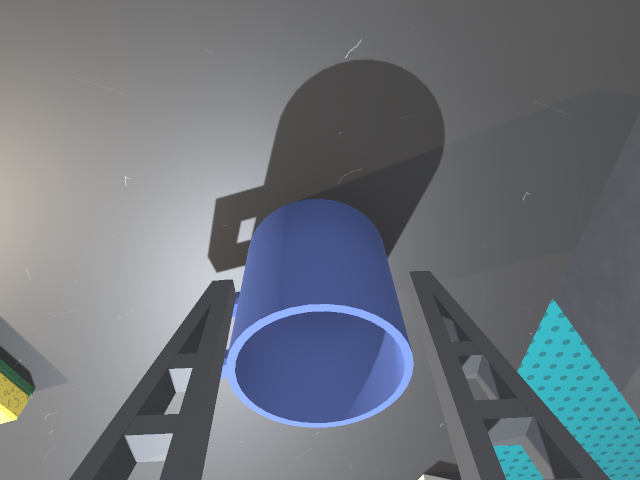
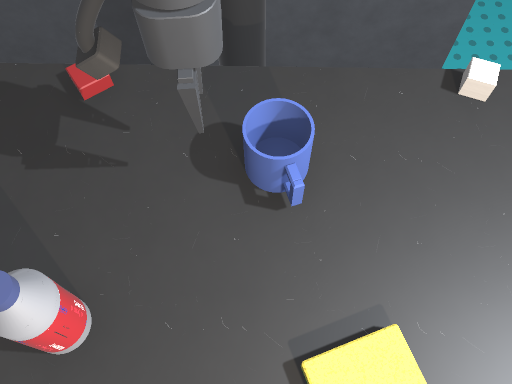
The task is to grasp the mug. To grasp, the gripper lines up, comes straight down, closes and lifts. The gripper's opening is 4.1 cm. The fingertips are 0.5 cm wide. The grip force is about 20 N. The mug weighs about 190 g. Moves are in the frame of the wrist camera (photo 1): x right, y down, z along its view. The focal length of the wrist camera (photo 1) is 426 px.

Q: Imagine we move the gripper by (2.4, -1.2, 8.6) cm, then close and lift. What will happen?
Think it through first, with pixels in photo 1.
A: Open fingertips: (328, 237) and (422, 233)
Their height above the table: 3.7 cm
Way in: a finger hits the mug at (320, 303).
Answer: A finger hits the mug on the way in.

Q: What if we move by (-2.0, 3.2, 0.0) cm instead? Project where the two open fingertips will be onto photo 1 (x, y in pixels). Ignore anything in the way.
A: (150, 422) and (324, 414)
